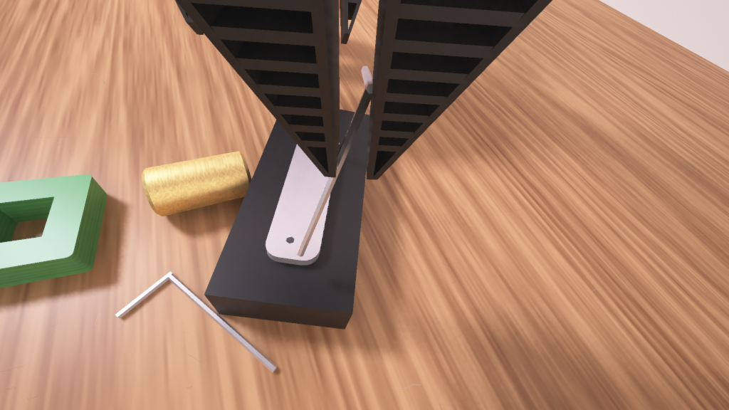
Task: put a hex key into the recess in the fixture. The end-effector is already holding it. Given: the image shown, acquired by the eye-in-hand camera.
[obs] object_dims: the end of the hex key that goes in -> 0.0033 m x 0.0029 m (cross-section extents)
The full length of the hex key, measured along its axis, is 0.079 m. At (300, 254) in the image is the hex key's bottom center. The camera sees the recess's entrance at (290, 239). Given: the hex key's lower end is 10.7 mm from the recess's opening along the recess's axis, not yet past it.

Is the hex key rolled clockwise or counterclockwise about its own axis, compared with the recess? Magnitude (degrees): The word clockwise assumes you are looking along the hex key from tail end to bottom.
Can't tell exactly from this view: somewhere between 13 deg clockwise and 28 deg counterclockwise. A closer look or another angle would help.

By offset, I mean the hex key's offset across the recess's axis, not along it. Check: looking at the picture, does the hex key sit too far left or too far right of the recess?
Too far right

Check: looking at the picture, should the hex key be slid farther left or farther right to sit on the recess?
Farther left

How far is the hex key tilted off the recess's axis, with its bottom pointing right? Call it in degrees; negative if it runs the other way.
-17

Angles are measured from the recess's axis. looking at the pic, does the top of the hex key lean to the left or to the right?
right

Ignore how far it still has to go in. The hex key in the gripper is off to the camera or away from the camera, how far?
To the camera, 13.8 mm.

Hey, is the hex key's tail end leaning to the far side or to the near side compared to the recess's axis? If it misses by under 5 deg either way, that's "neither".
Far side

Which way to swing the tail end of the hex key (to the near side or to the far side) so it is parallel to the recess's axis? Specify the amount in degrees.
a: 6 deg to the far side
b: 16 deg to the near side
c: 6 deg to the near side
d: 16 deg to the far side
b

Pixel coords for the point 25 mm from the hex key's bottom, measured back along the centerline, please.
(317, 212)

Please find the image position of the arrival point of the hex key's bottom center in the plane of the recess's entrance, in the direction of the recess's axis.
(300, 264)

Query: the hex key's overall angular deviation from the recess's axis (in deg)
23
